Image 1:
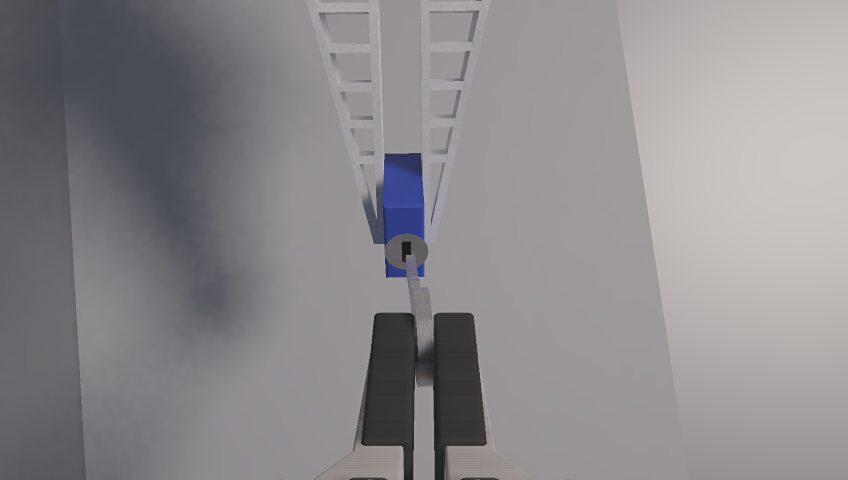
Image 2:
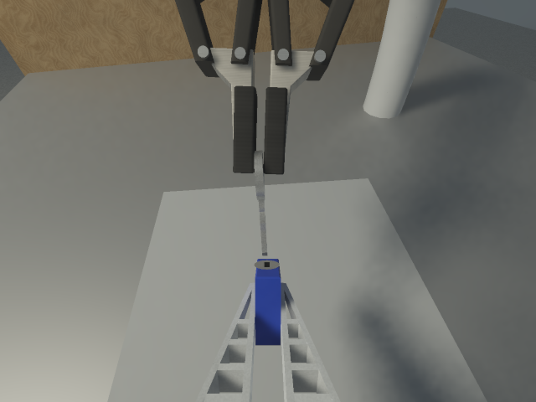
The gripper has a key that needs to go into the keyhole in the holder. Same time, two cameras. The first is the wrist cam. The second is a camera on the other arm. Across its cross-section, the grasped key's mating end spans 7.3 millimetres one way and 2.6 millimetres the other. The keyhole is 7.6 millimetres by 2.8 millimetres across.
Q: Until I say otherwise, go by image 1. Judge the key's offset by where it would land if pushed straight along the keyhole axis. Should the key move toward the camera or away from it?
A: away
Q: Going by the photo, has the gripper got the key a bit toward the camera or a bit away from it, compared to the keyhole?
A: A bit toward the camera, 0.9 mm.
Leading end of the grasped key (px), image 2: (264, 254)
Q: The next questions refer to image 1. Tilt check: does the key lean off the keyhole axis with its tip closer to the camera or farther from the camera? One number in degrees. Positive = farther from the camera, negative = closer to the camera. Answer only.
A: 11
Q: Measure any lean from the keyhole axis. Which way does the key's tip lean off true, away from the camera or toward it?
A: Away
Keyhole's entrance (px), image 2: (266, 264)
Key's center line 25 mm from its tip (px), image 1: (416, 301)
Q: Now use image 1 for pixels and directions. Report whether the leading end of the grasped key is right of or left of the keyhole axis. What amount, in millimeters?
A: 1.0 mm right
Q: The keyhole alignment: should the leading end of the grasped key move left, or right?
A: Left
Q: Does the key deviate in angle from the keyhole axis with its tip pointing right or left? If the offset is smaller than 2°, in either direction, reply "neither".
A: Left
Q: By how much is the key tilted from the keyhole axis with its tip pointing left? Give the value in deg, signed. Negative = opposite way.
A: 3
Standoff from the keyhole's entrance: 5.6 mm
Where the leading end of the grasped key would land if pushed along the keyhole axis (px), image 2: (264, 265)
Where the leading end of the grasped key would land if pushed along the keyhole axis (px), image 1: (409, 249)
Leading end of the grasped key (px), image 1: (410, 260)
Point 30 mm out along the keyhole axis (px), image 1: (407, 317)
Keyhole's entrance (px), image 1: (406, 251)
